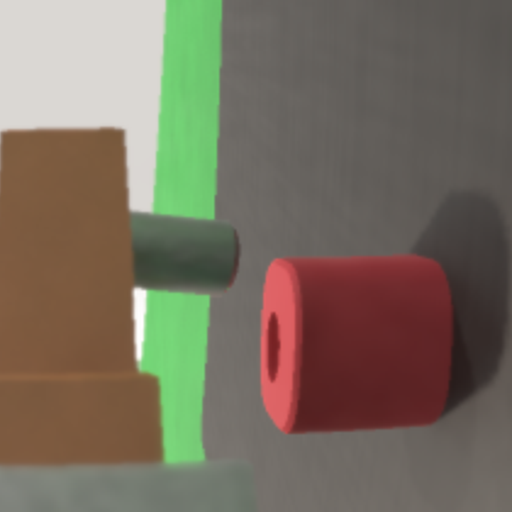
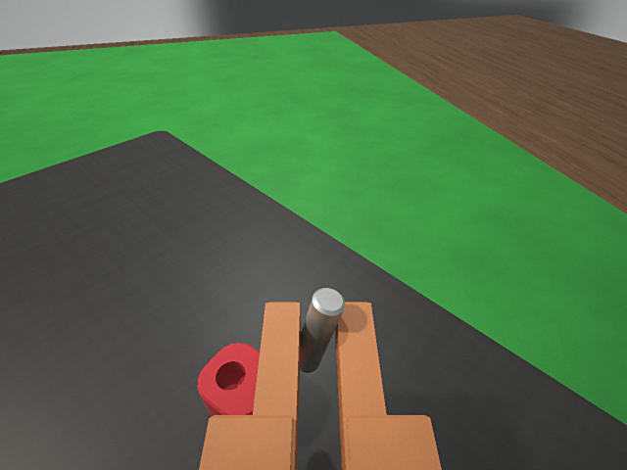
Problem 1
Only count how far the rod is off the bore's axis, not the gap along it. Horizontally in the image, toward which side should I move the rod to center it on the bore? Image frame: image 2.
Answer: The left.

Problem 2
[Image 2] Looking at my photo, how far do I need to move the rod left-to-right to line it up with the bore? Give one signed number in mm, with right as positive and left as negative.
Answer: -29.5 mm

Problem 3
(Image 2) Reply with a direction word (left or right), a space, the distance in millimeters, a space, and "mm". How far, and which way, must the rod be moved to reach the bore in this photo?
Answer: left 29.5 mm

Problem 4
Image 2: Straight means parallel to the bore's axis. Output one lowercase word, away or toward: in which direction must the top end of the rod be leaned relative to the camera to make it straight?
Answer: away

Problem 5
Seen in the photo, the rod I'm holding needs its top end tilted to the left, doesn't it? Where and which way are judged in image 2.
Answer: Yes

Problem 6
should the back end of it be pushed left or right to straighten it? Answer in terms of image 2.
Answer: left

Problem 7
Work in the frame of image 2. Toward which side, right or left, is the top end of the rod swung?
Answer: right
